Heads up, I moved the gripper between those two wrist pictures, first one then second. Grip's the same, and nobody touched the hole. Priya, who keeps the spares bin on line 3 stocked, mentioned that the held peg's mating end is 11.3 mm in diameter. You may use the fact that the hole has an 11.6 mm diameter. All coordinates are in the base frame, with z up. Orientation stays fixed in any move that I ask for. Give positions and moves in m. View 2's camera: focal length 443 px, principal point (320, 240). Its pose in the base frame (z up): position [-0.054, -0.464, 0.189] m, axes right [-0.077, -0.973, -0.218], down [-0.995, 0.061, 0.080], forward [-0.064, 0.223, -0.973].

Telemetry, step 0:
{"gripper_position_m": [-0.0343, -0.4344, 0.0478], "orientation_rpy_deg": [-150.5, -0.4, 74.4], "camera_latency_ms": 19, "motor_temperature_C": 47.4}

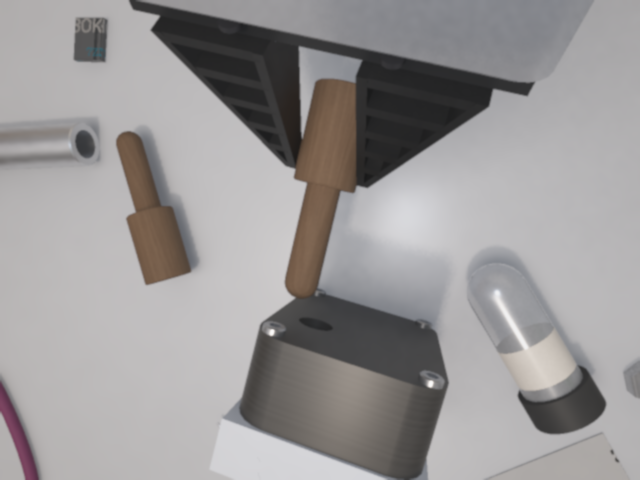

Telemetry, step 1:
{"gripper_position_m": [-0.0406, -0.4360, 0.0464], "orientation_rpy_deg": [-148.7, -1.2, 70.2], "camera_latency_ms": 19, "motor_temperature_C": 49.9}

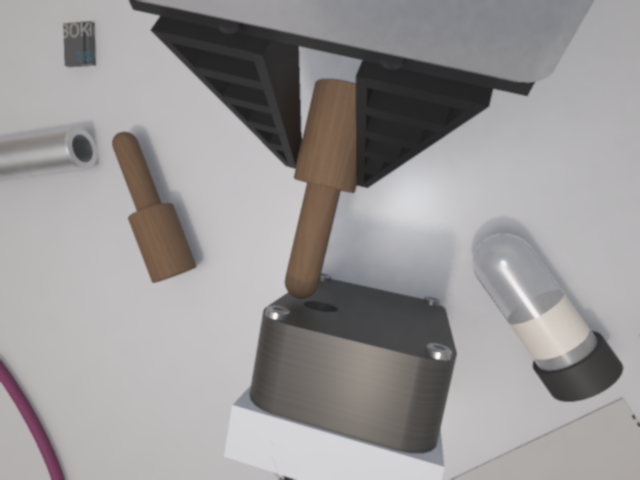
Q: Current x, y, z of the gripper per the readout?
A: [-0.0406, -0.4360, 0.0464]

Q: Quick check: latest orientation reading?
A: [-148.7, -1.2, 70.2]

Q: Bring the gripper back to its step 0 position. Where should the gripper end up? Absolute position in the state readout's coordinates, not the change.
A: [-0.0343, -0.4344, 0.0478]

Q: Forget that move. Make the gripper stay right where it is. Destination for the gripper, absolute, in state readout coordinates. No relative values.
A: [-0.0406, -0.4360, 0.0464]
